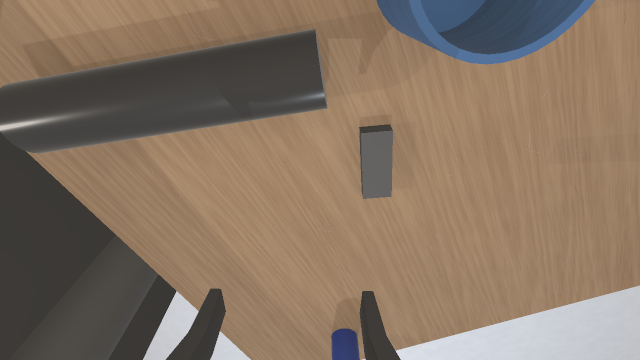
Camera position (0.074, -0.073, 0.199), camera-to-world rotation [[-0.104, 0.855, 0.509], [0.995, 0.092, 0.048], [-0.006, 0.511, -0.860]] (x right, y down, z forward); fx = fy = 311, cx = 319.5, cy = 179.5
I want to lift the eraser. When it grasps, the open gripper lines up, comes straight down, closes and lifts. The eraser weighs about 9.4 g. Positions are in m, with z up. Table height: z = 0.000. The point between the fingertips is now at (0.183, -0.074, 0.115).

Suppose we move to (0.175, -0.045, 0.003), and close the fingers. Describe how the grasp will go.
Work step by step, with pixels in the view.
Open fingertips: (307, 163) and (386, 164)
Their height above the table: 0.003 m
Way in: a finger hits the eraser at (390, 160).
Answer: A finger hits the eraser on the way in.
